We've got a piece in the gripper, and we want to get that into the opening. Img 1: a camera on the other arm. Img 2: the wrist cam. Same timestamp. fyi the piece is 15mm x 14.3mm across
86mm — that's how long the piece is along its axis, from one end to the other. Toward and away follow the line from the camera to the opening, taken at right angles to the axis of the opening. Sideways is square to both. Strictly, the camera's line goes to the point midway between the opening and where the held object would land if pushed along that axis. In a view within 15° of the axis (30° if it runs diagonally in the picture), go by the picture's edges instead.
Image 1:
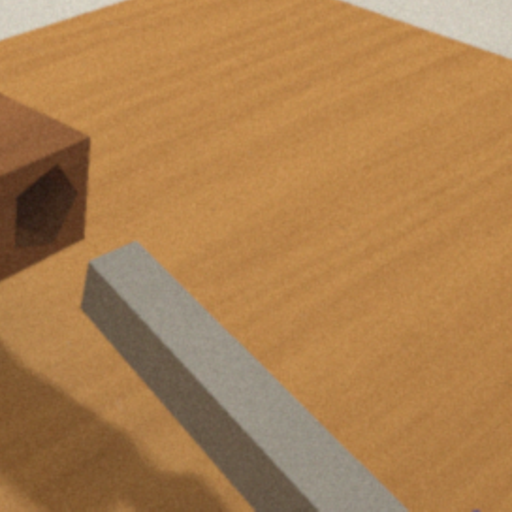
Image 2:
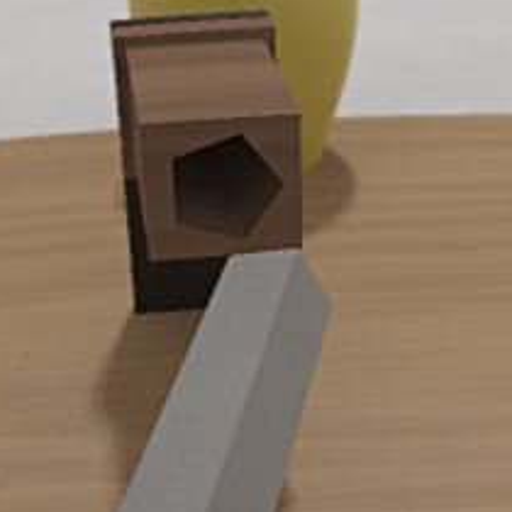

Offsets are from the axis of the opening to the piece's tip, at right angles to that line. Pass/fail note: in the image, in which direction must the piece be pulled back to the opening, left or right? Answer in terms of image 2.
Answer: Left

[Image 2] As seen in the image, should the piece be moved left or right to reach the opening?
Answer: Left

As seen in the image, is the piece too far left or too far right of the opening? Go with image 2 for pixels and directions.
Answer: Too far right

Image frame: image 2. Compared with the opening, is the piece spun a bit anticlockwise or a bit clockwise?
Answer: clockwise

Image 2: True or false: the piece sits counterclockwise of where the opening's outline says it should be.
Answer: False.

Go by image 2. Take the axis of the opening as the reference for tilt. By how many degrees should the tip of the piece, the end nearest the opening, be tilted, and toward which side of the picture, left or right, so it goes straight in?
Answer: 18° to the left

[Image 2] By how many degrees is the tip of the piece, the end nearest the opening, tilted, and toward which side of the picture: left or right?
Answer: 18° to the right

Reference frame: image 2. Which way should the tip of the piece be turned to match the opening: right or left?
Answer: Left

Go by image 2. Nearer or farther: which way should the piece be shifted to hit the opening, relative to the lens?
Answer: Nearer
